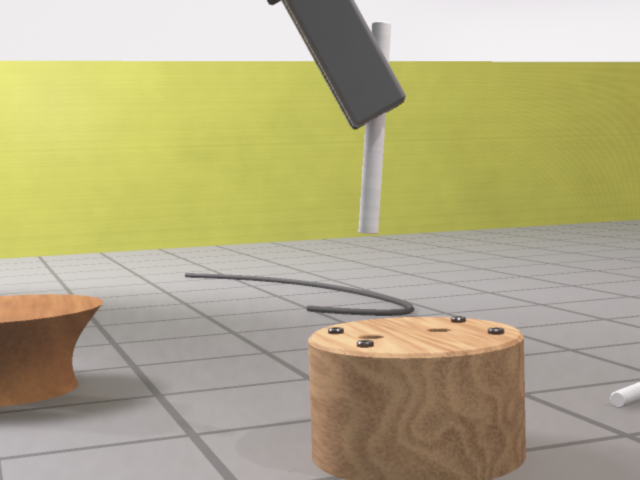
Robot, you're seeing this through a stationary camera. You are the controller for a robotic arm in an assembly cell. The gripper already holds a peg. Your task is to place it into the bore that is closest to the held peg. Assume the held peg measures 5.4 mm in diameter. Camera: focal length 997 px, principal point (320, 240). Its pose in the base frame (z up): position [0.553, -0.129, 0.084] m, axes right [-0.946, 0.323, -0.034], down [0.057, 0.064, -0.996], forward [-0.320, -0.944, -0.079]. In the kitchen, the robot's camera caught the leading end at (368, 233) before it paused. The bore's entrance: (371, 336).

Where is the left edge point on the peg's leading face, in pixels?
(358, 232)
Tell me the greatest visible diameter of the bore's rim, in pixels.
26
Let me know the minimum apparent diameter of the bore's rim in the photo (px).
5
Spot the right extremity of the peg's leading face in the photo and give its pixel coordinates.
(377, 234)
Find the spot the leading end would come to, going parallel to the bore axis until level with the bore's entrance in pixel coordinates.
(371, 336)
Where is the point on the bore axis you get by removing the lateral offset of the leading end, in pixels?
(368, 233)
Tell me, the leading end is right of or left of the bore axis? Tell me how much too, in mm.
0.0 mm
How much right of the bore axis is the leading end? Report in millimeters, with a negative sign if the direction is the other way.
0.0
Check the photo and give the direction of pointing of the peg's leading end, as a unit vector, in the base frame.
[0.10, 0.00, -0.99]
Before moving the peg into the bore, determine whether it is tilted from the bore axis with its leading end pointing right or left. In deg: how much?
5° left
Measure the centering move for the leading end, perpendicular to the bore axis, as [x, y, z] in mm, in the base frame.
[0.1, 0.4, 0.0]
